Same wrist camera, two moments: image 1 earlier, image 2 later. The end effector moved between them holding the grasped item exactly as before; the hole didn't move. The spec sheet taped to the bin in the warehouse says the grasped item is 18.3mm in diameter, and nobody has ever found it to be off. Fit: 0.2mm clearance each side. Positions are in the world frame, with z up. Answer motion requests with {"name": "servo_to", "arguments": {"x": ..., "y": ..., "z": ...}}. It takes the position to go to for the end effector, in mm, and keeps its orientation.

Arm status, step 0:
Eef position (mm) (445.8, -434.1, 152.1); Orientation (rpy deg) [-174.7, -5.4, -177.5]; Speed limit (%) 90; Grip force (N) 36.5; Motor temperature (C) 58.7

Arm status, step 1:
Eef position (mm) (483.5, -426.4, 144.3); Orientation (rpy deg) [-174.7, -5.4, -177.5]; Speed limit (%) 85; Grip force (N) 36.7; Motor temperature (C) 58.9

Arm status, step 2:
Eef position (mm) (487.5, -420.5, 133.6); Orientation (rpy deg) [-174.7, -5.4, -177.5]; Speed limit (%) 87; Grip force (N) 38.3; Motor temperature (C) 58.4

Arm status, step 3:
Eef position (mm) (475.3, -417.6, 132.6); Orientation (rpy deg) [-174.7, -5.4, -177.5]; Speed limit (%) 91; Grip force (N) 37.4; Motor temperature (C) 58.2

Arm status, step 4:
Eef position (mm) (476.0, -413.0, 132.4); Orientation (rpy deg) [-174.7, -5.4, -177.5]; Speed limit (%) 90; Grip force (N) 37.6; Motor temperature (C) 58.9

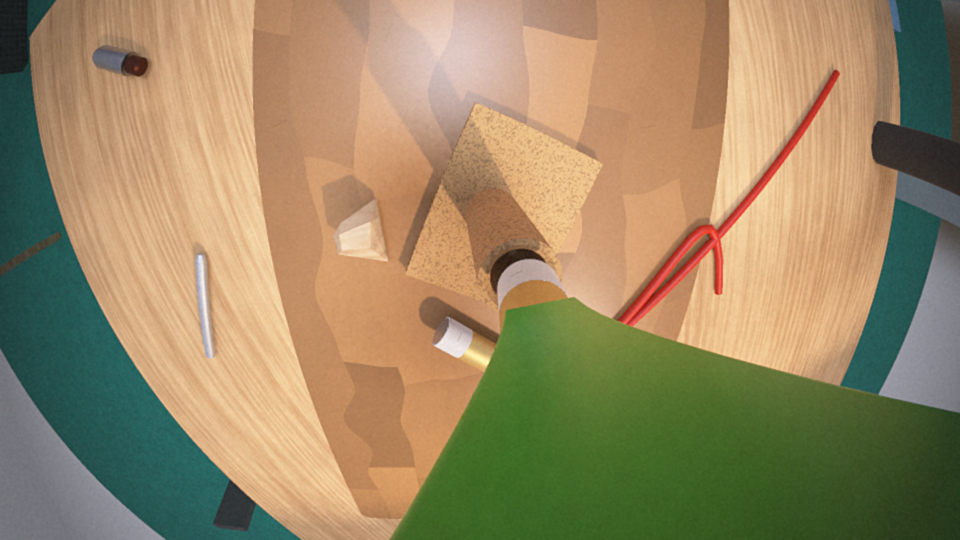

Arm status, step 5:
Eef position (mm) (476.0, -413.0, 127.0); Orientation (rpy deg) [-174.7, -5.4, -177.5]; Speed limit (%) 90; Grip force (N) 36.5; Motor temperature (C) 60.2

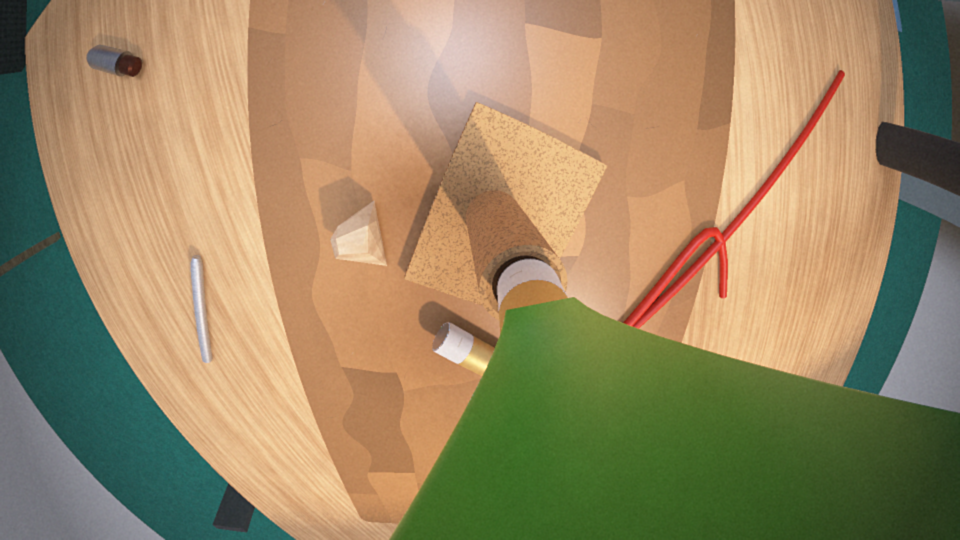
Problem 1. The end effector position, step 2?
(487.5, -420.5, 133.6)

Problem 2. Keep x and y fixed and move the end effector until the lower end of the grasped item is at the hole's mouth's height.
{"name": "servo_to", "arguments": {"x": 476.0, "y": -413.0, "z": 125.8}}

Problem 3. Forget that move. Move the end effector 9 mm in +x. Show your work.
Now at (476.0, -413.0, 127.0)
Move by (9.0, 0.0, 0.0)
x: 476.0 + 9.0 = 485.0
y: -413.0 + 0.0 = -413.0
z: 127.0 + 0.0 = 127.0
Answer: {"name": "servo_to", "arguments": {"x": 485.0, "y": -413.0, "z": 127.0}}
